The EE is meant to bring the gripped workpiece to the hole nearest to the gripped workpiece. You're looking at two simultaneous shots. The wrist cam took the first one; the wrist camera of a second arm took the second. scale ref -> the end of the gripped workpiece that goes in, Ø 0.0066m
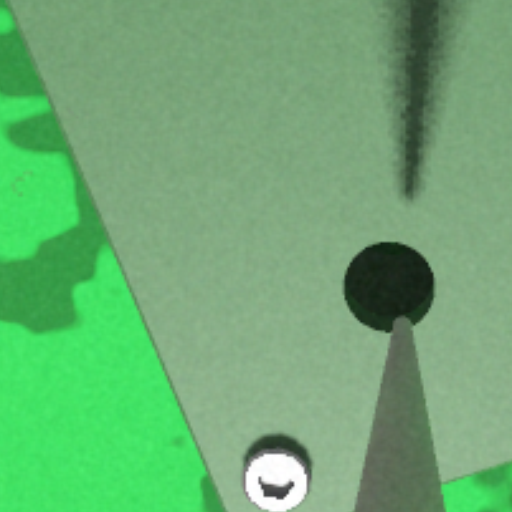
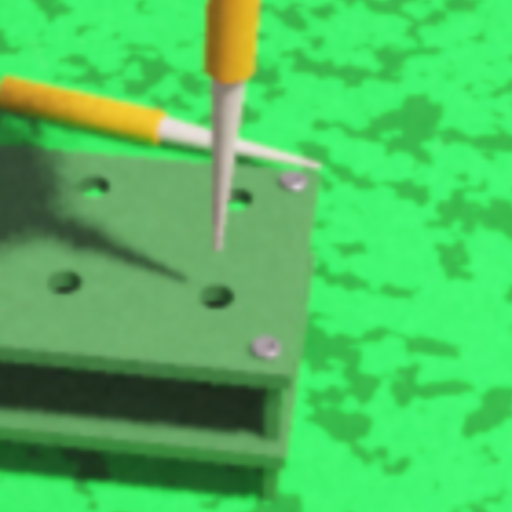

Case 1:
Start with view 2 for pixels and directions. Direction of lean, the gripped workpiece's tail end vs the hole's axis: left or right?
Right

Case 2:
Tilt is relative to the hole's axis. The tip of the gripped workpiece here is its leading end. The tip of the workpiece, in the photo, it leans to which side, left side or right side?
left

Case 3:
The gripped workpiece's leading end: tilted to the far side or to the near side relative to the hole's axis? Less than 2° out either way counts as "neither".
neither

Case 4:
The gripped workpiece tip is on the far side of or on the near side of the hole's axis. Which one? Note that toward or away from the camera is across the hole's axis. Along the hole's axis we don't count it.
Far side

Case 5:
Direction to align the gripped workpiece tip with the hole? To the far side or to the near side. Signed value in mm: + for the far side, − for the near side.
-1
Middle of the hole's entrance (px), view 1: (389, 287)
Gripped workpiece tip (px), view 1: (402, 325)
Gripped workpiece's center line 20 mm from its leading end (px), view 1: (401, 426)
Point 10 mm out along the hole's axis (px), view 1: (387, 323)
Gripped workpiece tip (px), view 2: (216, 249)
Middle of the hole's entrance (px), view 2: (216, 296)
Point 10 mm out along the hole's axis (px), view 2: (216, 260)
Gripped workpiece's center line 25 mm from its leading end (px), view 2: (223, 151)
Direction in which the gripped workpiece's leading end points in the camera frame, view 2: [-0.04, 0.70, 0.71]
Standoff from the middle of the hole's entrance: 12 mm
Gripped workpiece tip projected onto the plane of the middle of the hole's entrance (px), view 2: (216, 292)
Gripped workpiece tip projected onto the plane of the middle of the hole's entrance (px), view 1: (403, 281)

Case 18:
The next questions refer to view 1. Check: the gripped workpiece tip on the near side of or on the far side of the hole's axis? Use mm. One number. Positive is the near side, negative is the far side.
+1
